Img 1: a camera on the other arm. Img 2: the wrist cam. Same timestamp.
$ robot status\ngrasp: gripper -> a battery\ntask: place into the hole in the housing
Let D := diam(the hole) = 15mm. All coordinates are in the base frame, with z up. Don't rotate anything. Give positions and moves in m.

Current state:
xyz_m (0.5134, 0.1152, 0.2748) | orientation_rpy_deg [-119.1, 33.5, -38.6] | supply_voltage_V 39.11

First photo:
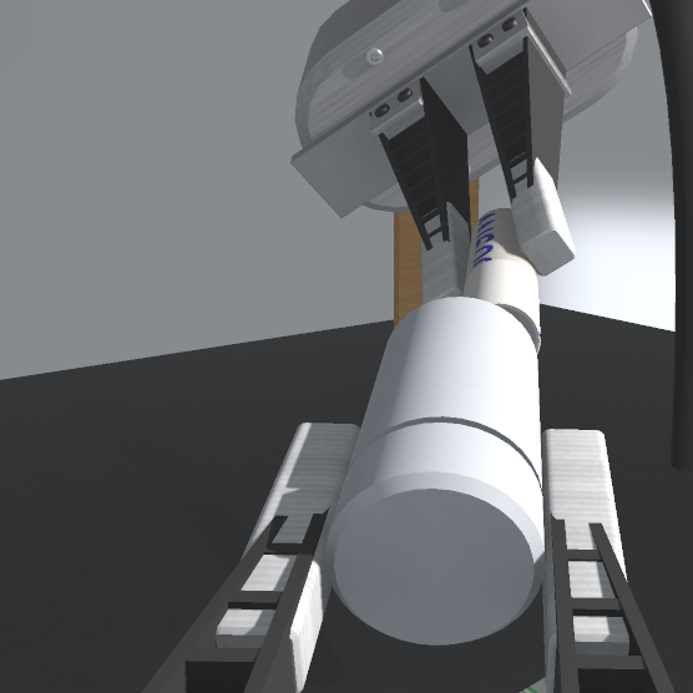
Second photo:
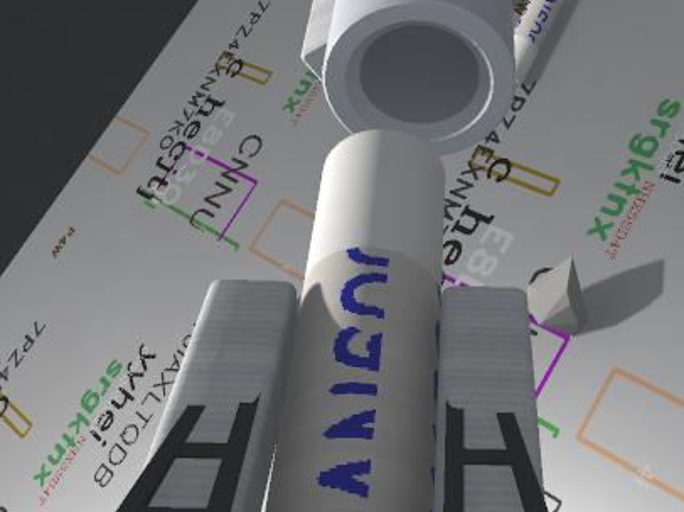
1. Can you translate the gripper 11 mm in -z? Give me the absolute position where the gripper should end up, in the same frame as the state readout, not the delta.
(0.5134, 0.1152, 0.2638)
